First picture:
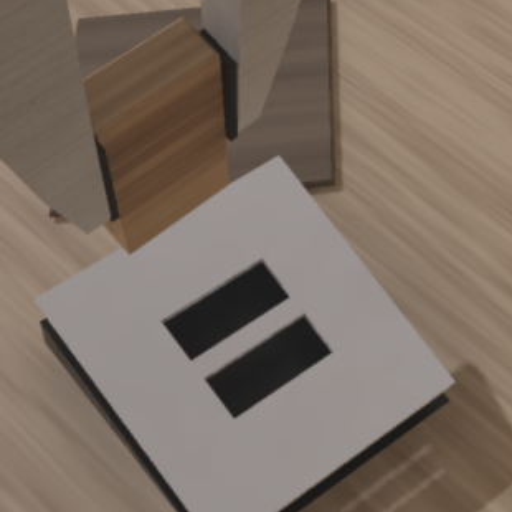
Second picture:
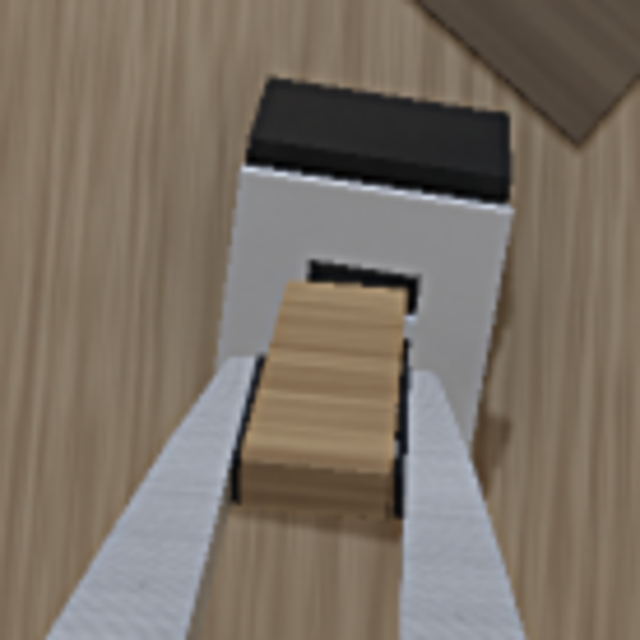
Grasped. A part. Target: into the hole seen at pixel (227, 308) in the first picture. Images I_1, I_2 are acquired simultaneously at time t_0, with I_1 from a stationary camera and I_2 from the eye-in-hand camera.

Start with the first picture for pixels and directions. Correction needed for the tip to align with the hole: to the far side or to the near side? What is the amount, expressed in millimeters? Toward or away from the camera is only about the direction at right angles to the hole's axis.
8.2 mm to the near side
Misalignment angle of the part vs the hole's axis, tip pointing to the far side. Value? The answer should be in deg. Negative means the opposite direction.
0
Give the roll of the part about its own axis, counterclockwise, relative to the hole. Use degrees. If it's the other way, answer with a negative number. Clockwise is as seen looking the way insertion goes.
5
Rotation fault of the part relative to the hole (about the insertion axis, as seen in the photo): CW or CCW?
CCW
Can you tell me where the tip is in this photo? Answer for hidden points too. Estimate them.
[165, 203]
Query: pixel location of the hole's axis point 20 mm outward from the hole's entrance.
[225, 263]
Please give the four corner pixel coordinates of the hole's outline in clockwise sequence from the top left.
[160, 320], [262, 257], [291, 296], [190, 361]
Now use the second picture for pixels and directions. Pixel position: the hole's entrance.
[361, 290]
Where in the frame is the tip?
[345, 304]
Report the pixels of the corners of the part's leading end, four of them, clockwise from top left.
[290, 281], [403, 291], [401, 328], [289, 317]
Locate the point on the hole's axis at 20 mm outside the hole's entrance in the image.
[352, 363]
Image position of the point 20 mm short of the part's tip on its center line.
[331, 390]
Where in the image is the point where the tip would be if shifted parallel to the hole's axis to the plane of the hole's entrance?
[357, 226]
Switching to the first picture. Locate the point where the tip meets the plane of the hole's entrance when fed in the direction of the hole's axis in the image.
[173, 262]
